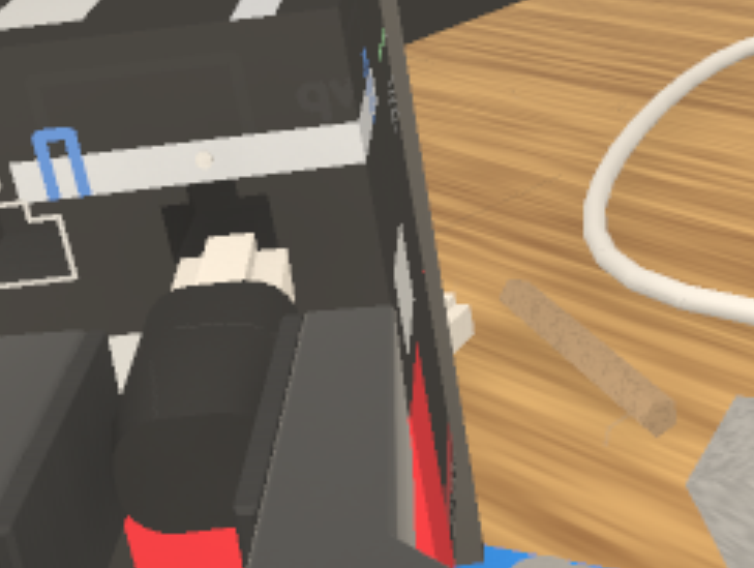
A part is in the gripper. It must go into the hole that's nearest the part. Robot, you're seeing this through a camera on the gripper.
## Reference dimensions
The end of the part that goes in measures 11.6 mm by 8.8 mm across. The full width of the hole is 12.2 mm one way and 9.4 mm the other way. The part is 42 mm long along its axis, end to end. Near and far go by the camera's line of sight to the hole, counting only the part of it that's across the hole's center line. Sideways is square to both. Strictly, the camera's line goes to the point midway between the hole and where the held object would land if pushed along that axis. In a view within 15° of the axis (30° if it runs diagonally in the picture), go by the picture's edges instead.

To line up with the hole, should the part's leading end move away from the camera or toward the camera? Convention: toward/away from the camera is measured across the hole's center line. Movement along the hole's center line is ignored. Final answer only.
Toward
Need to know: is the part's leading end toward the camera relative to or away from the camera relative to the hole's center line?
Away
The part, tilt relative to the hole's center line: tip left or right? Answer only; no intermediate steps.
Left
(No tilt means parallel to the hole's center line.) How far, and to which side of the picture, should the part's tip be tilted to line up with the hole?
2° to the right
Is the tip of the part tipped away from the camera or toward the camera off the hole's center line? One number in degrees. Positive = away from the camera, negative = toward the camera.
3
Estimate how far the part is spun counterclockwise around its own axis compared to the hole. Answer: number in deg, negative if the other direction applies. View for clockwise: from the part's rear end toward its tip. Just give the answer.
-3
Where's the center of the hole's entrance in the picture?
(220, 228)
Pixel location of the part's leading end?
(238, 279)
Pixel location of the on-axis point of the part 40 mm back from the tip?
(199, 462)
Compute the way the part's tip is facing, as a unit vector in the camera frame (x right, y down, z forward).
[-0.12, -0.38, 0.92]
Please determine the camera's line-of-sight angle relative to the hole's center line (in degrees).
25°
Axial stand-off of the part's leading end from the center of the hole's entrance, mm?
6 mm
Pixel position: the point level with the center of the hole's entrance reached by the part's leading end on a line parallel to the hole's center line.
(246, 255)
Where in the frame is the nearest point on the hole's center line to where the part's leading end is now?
(211, 252)
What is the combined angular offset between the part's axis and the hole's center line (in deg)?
4°
